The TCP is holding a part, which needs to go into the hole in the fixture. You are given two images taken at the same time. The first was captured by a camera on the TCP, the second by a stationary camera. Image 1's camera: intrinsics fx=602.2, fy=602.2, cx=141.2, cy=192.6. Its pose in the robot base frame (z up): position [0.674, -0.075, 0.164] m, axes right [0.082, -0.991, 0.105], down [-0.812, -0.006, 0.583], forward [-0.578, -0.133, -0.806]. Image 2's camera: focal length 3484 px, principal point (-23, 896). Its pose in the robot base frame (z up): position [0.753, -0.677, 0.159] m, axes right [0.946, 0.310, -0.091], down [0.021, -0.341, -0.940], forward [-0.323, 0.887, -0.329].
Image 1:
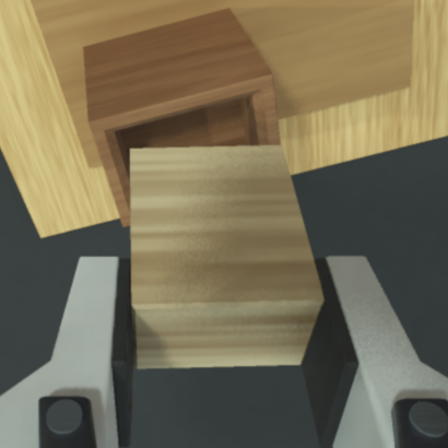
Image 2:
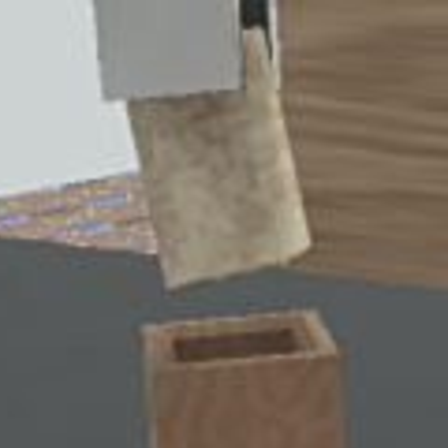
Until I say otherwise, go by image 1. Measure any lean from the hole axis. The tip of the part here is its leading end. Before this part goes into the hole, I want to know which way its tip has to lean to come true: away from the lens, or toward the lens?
Away from the lens

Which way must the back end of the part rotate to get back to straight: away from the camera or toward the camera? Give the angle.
Toward the camera, 8°

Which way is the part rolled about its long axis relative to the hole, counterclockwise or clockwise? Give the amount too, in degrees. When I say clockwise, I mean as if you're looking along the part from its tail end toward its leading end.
12 degrees clockwise

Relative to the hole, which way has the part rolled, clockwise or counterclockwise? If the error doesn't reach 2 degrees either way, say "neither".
clockwise

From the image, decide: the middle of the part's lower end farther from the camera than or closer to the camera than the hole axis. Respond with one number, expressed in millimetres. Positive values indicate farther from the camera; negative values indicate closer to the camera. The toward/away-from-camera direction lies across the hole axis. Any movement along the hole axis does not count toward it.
-1.4

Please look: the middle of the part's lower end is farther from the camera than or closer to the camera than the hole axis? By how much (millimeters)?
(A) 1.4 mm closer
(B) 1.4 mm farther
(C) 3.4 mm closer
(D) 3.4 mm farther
A

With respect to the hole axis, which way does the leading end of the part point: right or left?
right

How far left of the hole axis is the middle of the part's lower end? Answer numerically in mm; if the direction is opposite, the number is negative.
-0.4
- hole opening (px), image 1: (192, 157)
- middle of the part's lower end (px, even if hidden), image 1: (202, 180)
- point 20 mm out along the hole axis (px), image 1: (209, 209)
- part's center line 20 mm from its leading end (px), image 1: (212, 254)
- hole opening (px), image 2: (236, 338)
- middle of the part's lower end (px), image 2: (240, 269)
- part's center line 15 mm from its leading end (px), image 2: (221, 181)
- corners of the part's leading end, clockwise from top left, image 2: (171, 290), (200, 273), (307, 248), (283, 263)
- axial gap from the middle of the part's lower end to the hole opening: 11.8 mm
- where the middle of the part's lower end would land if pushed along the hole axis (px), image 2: (245, 338)
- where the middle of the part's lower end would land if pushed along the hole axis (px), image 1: (193, 151)
